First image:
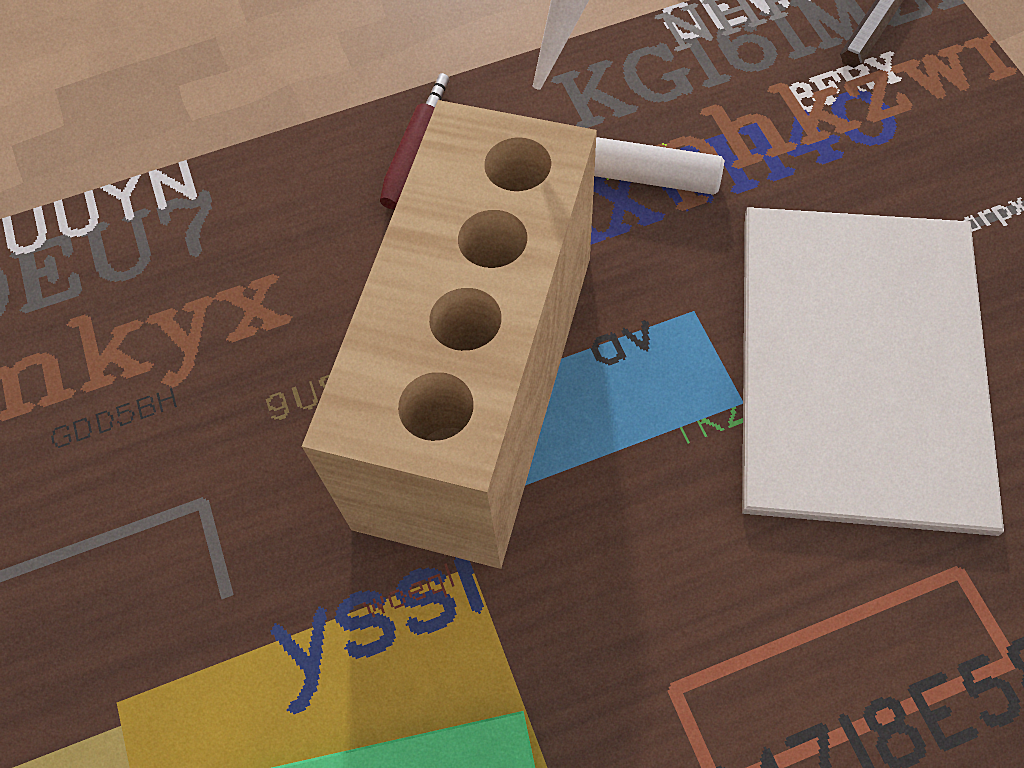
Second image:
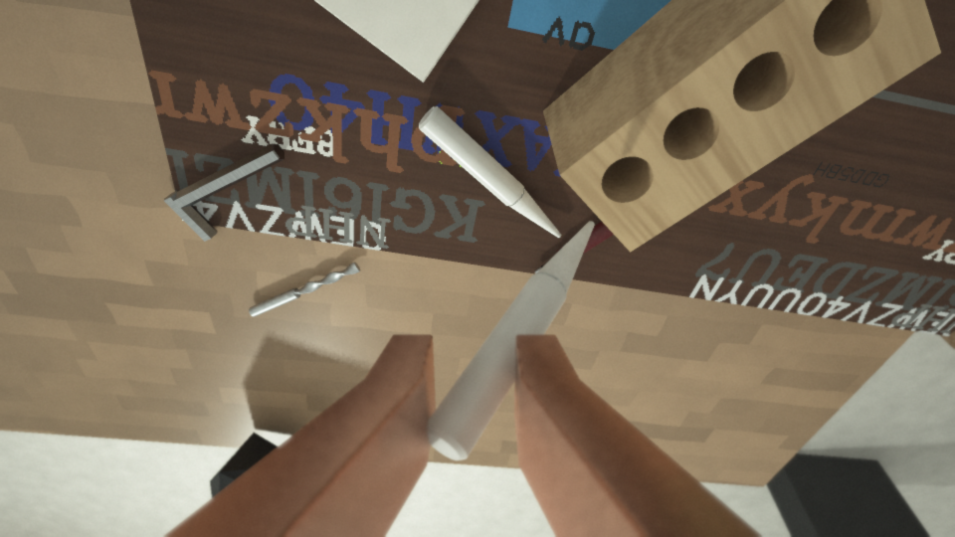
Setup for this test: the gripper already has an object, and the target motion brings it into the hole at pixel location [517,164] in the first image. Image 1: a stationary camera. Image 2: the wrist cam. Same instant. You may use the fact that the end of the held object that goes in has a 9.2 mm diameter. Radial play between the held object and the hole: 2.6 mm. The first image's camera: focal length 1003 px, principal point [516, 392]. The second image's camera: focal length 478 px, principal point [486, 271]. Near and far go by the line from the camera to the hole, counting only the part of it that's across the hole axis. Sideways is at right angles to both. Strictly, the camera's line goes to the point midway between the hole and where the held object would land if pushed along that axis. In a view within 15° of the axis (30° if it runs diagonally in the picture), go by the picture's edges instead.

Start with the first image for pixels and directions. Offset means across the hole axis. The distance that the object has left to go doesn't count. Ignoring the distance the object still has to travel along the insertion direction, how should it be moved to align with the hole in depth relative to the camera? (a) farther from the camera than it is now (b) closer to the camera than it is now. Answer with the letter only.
b

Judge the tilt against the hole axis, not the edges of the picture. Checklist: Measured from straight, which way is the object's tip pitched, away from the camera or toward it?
The tip is pitched 25° toward the camera.

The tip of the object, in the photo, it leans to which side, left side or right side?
left

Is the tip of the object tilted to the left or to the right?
The tip is tilted to the left.

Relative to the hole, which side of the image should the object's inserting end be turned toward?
Right

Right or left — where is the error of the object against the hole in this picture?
Right

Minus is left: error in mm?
5 mm
